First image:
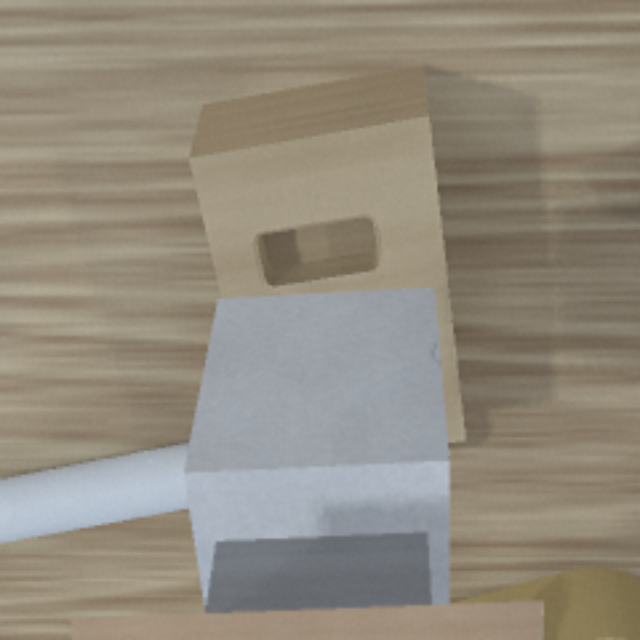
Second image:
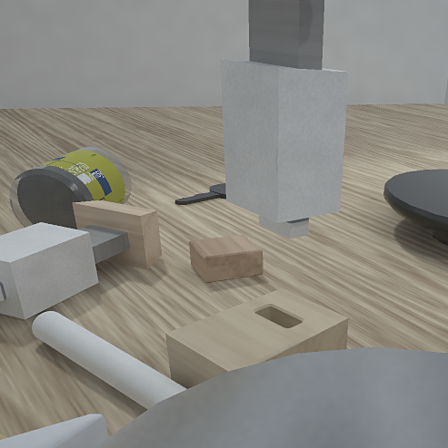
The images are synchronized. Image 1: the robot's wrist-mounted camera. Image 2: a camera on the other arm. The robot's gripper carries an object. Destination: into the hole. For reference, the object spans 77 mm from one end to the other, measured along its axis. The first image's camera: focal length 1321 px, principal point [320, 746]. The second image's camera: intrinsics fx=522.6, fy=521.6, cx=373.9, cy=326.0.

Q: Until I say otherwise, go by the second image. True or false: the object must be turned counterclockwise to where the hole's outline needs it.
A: True
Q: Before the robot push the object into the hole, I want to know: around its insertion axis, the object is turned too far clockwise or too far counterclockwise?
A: Too far clockwise
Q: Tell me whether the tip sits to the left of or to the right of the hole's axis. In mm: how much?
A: Right, 1 mm
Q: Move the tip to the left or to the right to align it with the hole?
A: Left
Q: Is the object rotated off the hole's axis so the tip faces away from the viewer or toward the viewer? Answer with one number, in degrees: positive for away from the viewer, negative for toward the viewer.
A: -1
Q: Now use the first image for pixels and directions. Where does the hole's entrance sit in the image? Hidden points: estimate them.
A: [318, 254]
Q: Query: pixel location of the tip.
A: [333, 358]
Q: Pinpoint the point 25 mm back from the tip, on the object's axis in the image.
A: [328, 475]
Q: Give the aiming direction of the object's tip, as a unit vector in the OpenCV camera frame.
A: [0.03, -0.68, 0.73]
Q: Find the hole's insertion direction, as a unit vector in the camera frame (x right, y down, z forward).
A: [0.02, -0.69, 0.73]
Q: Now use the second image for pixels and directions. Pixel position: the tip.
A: [283, 229]
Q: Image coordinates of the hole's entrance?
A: [278, 315]
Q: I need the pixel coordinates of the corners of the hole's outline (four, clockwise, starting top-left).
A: [253, 310], [270, 303], [304, 320], [287, 328]
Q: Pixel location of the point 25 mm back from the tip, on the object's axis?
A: [284, 135]
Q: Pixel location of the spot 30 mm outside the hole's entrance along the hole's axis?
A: [278, 220]
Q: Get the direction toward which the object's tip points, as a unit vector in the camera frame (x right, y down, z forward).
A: [-0.09, 0.88, 0.47]
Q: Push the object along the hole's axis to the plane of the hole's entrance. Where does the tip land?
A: [283, 318]
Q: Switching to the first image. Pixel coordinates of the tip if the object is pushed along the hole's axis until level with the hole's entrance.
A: [336, 254]
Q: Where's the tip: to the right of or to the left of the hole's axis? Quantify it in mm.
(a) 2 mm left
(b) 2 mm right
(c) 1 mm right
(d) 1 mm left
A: b
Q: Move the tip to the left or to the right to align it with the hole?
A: Left
